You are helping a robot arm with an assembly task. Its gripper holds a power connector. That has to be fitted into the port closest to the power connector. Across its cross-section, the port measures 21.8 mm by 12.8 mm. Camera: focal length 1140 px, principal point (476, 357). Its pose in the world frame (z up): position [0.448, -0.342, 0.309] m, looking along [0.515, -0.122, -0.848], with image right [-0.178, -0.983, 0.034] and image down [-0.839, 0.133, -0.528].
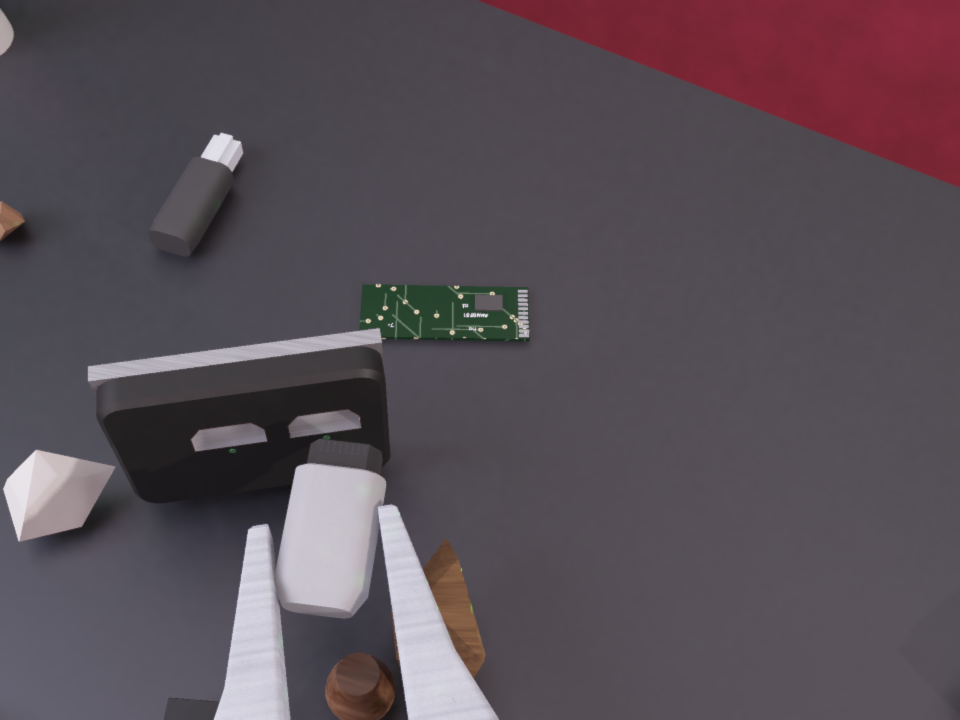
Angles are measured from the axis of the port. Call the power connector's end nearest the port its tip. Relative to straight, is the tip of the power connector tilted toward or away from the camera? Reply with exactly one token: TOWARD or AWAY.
TOWARD
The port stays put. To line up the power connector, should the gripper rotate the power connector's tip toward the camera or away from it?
Rotate the tip 7° away from the camera.
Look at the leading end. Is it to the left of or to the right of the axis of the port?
right
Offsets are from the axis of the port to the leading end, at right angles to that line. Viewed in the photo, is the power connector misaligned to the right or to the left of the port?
Right
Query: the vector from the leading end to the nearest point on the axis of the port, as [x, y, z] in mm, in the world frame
[0.0, 5.6, -6.6]
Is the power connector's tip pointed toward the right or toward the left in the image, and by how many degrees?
Toward the right, 17°
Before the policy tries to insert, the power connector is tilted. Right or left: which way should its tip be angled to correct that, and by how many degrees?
Left, 17 degrees
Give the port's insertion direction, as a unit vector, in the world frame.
[1.00, 0.00, 0.00]
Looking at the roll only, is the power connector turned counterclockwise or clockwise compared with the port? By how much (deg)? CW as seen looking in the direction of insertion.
counterclockwise, 1 degree
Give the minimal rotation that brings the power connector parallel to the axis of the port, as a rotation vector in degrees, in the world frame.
[0, 6, 17]
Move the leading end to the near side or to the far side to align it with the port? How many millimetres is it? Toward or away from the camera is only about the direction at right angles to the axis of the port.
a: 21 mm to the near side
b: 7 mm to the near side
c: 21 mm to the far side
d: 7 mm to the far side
d
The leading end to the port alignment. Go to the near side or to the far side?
far side
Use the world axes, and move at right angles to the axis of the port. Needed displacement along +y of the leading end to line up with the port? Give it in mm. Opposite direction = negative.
6
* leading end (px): (346, 448)
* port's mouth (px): (324, 423)
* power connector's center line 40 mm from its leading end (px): (322, 580)
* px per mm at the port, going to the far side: 1.6
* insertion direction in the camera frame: [-0.18, -0.84, 0.51]
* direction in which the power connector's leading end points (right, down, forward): [0.12, -0.89, 0.43]
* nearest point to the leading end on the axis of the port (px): (329, 461)
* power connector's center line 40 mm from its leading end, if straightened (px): (363, 575)
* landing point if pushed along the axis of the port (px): (341, 409)
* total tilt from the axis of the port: 18 degrees
